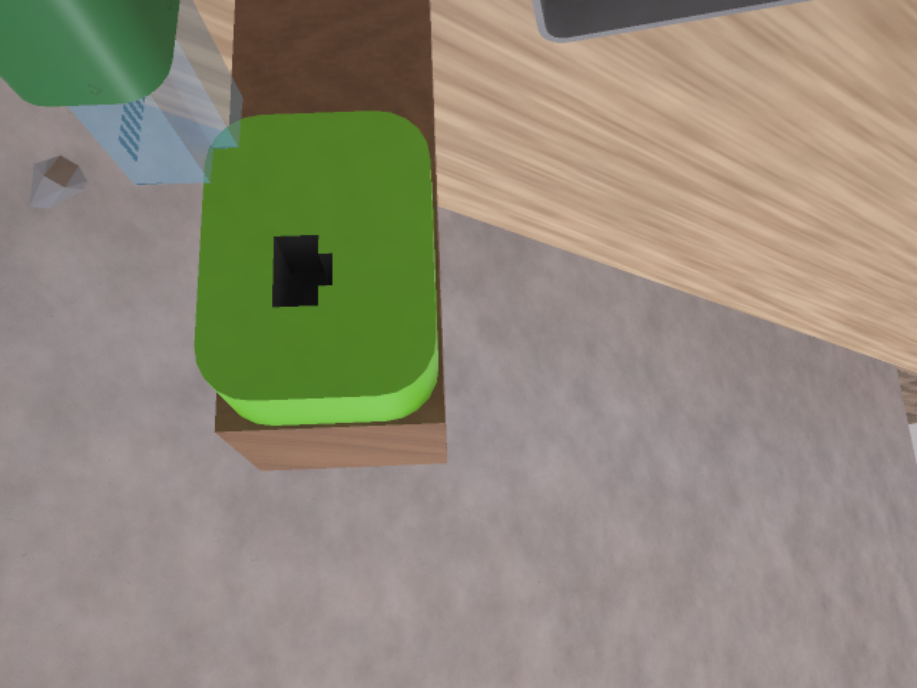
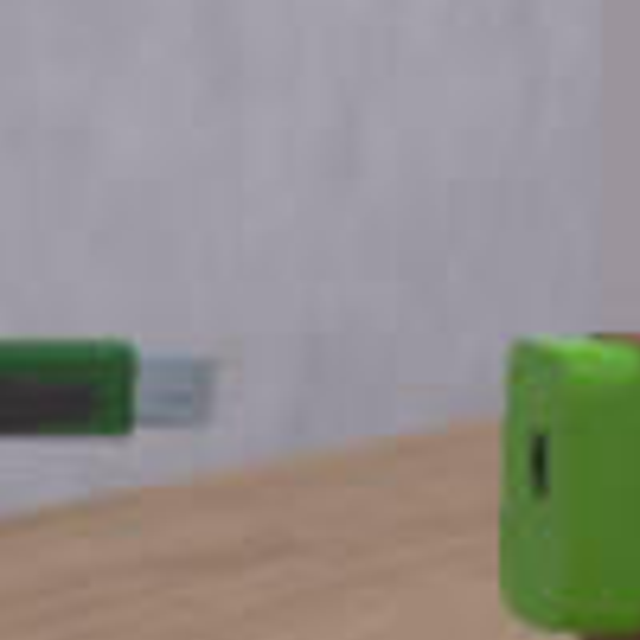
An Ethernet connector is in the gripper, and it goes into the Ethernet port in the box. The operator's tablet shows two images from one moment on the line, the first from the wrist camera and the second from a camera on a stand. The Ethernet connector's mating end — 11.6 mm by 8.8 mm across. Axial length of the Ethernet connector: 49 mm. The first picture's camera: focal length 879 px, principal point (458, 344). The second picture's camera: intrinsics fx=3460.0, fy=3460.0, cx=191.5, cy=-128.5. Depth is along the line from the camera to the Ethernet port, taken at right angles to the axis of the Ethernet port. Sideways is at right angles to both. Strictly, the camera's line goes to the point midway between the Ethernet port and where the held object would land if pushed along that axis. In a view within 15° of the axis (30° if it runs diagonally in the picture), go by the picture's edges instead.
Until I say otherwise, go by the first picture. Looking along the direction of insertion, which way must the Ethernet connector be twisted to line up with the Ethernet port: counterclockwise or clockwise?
counterclockwise

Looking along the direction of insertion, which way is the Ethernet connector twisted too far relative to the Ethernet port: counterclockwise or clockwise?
clockwise

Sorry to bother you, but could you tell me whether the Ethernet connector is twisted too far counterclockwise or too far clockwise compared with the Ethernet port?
Clockwise

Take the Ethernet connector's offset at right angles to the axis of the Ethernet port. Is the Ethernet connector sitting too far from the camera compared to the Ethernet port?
No

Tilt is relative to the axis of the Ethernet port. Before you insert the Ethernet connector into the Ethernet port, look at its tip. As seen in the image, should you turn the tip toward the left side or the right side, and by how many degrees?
The left side, 3 degrees

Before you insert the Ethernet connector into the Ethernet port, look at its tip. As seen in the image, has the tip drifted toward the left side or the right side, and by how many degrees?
The right side, 3 degrees

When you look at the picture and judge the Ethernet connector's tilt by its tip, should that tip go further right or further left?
The tip should go further left.
